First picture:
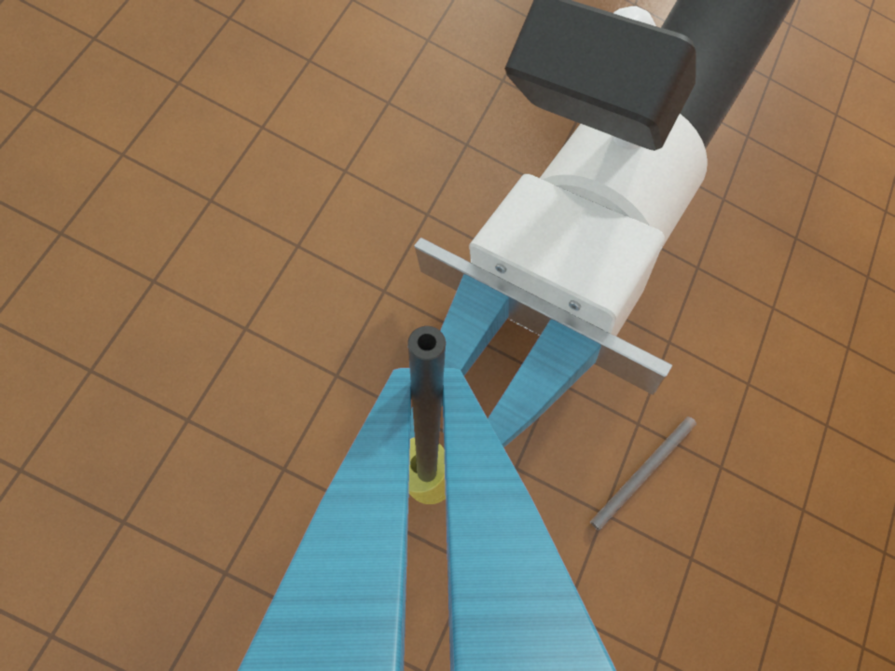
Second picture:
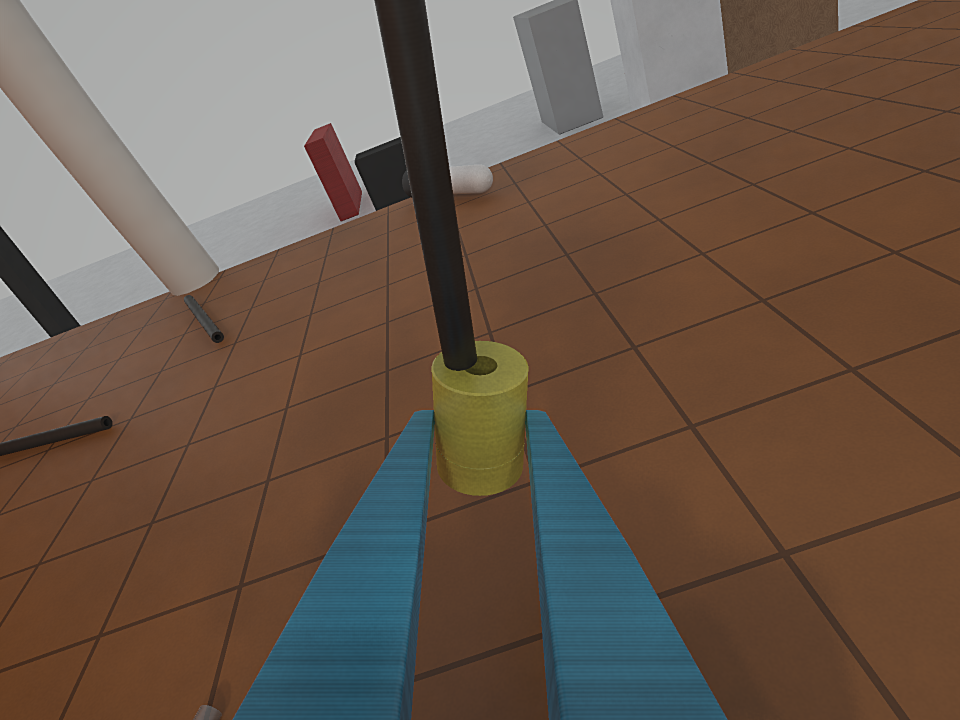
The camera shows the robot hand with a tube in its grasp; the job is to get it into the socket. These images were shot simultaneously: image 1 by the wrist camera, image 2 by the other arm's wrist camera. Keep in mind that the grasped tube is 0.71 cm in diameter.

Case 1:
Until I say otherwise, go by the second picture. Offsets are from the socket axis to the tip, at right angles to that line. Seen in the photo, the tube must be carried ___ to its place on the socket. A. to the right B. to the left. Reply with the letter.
A
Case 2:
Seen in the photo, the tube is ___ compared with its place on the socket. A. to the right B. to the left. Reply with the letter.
B
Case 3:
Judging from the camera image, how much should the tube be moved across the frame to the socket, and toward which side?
4.1 mm toward the right
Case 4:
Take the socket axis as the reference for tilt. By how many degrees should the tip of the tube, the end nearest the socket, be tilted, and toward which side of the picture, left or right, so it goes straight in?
6° to the left
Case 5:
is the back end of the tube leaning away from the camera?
no
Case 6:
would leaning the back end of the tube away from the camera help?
yes
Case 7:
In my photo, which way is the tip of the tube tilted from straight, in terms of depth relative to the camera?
Away from the camera
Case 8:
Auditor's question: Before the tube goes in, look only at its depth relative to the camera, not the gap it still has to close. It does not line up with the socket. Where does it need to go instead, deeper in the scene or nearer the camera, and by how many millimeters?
Nearer the camera, 1.2 mm
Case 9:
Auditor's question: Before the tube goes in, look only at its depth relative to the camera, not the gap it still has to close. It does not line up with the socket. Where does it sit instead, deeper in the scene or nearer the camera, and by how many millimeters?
Deeper in the scene, 1.2 mm
